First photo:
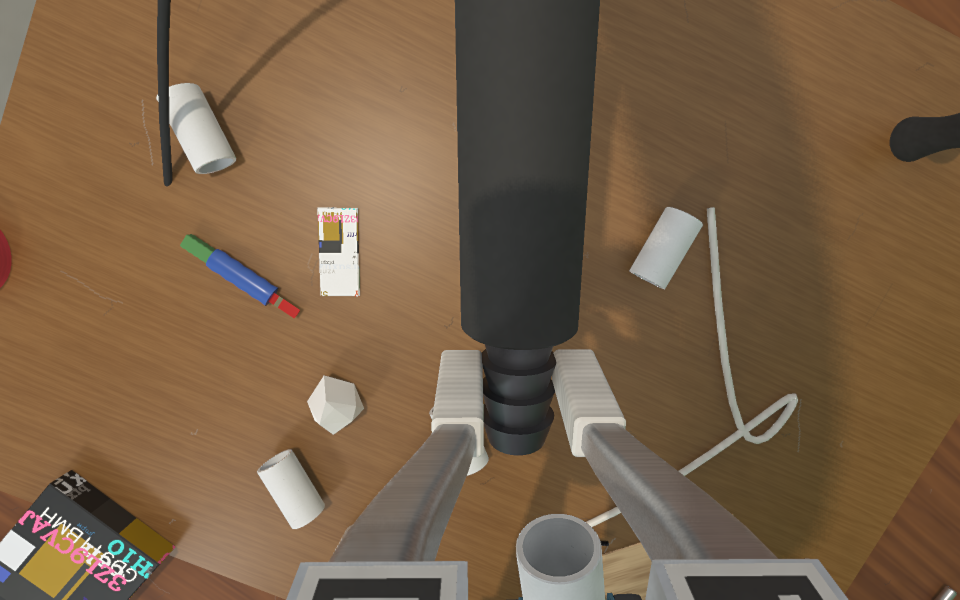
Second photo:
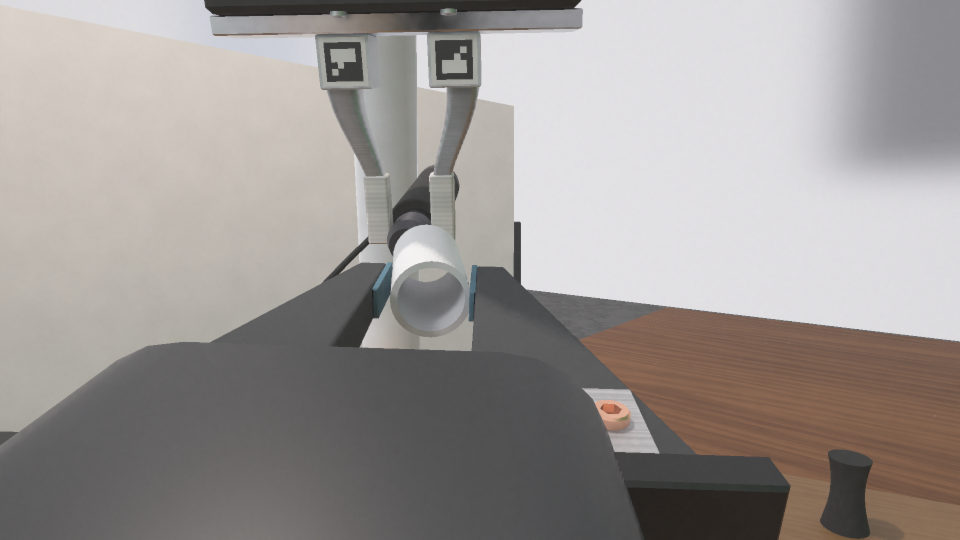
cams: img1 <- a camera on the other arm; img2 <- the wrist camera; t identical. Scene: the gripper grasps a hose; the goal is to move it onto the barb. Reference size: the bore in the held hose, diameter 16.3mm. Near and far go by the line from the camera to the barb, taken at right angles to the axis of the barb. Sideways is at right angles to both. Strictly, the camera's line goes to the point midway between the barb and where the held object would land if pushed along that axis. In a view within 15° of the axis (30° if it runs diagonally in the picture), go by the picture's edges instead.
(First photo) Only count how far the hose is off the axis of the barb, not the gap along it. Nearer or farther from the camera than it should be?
nearer
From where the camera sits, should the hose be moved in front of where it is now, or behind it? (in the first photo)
behind
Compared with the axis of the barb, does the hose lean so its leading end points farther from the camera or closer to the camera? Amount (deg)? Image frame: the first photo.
2° closer
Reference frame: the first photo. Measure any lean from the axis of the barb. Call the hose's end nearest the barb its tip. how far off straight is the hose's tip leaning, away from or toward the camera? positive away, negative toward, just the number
-2°
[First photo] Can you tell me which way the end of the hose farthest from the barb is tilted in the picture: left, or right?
Right
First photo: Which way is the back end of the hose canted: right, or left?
It's canted right.
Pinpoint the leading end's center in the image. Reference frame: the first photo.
[557, 545]
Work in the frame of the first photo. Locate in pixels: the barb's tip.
[516, 437]
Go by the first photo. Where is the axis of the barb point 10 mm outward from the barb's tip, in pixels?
[515, 475]
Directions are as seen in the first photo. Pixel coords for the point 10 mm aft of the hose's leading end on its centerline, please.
[561, 577]
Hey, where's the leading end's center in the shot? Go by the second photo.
[426, 256]
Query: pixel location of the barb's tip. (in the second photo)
[406, 246]
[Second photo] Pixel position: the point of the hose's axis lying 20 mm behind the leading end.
[428, 278]
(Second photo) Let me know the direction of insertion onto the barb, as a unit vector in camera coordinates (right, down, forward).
[0.01, -0.30, 0.95]
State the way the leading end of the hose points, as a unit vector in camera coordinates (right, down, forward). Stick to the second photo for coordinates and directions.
[-0.12, -0.31, 0.94]
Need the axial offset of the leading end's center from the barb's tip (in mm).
26
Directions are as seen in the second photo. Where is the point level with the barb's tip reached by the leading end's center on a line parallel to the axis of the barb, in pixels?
[434, 234]
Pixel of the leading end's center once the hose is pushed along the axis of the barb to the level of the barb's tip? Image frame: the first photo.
[563, 448]
